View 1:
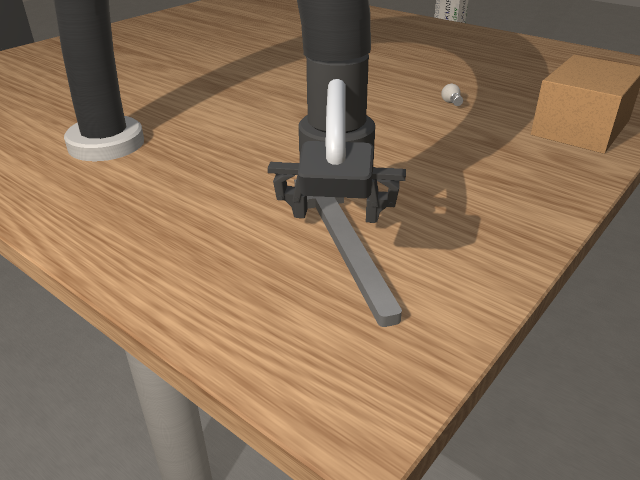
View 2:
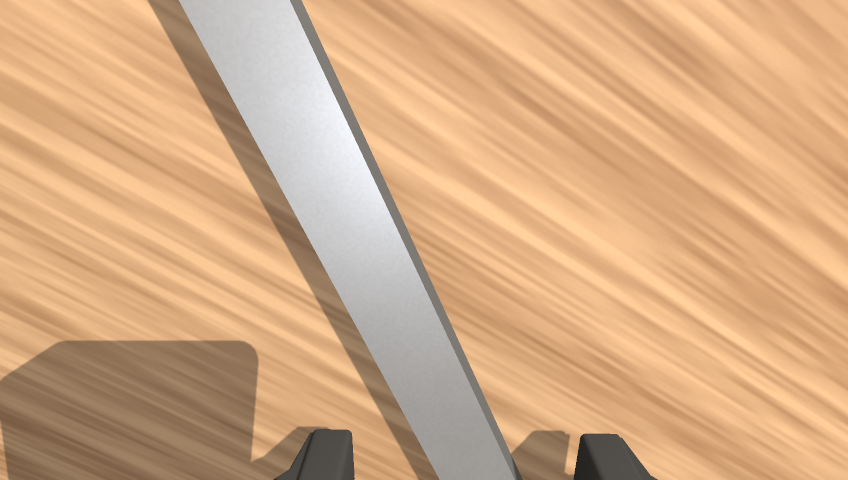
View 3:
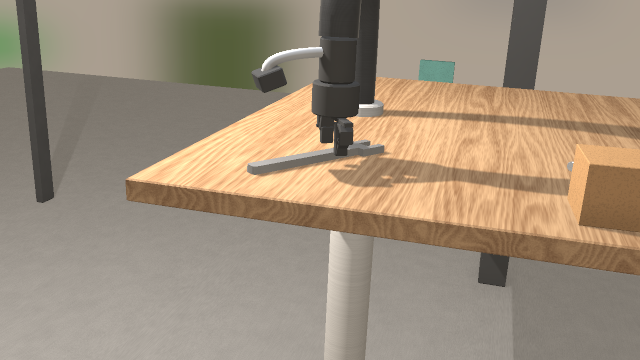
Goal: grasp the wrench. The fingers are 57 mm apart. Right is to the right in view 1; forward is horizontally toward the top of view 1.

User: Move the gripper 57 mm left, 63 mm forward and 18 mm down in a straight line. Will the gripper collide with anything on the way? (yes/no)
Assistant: yes
